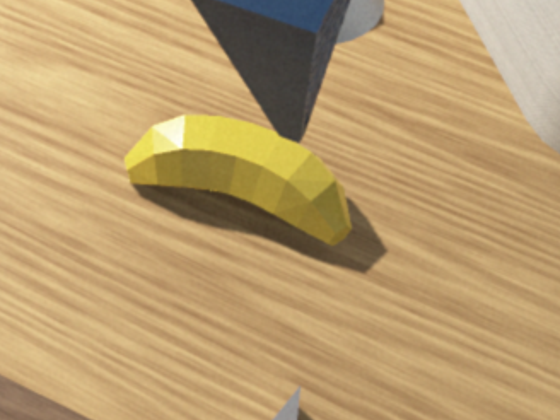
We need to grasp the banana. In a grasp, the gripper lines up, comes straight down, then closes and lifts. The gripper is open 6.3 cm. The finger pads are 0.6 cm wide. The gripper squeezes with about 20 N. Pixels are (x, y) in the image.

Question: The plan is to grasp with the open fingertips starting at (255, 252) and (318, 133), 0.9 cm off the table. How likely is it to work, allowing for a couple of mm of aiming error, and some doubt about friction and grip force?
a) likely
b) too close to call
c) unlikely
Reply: a
